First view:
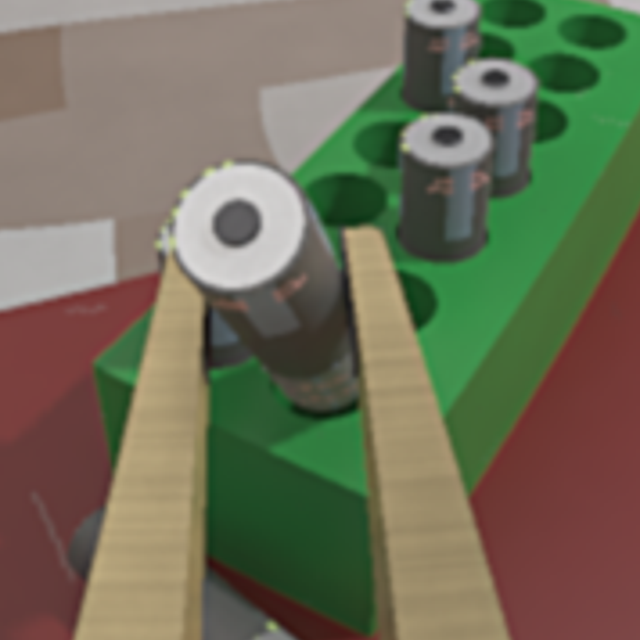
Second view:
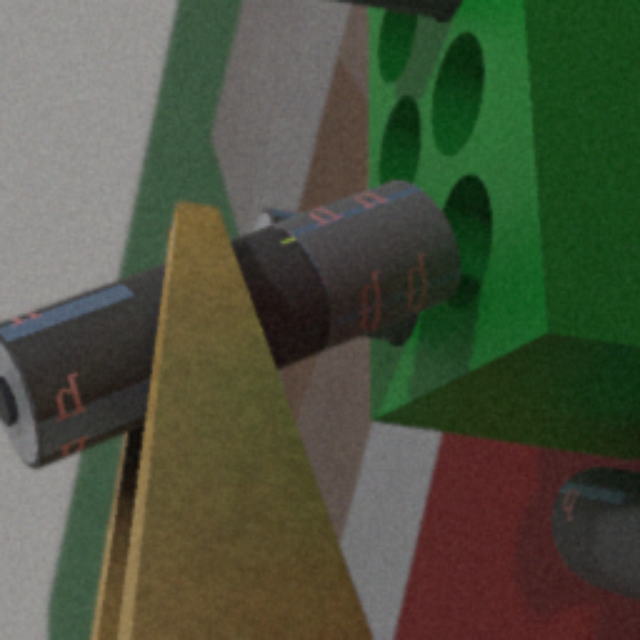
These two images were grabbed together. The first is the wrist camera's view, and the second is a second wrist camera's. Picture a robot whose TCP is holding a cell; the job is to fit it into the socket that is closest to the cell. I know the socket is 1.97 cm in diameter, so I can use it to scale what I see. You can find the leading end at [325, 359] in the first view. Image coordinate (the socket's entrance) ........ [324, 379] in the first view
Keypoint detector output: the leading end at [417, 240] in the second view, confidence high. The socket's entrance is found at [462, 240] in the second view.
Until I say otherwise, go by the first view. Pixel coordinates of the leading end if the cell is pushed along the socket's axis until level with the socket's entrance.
[325, 387]
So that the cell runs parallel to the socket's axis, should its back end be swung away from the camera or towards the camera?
away
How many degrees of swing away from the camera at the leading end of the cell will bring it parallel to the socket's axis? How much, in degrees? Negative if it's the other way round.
-29
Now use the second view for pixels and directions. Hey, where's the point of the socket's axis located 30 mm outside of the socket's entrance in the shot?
[262, 209]
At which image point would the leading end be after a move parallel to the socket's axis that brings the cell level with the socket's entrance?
[466, 248]
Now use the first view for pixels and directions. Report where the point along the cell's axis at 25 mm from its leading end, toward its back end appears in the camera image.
[298, 318]
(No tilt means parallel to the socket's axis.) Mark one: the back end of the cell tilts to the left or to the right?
left
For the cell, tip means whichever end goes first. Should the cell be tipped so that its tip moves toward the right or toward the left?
Its tip should move toward the left.
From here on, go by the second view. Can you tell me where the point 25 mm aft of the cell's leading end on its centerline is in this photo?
[273, 296]
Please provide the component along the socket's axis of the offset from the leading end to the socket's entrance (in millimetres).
7
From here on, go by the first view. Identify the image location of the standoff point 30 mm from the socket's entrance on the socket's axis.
[323, 255]
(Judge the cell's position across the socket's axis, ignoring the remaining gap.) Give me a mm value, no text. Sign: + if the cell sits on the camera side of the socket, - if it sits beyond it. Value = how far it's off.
2
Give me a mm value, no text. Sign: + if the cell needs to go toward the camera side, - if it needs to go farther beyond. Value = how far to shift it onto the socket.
-2
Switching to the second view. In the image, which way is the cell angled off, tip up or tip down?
Tip up
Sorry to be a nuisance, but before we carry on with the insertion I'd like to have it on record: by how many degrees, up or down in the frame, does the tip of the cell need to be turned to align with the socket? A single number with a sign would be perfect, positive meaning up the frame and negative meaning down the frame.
-25°
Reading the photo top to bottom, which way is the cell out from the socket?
Toward the bottom
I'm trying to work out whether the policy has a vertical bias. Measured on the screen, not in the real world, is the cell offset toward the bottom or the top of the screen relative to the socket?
Bottom
